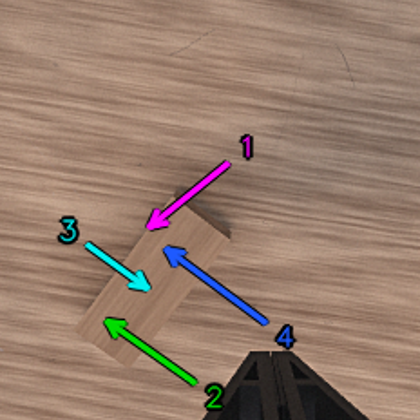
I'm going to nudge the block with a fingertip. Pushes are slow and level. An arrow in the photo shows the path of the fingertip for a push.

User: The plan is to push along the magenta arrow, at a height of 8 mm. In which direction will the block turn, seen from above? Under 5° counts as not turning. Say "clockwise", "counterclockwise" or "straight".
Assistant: counterclockwise
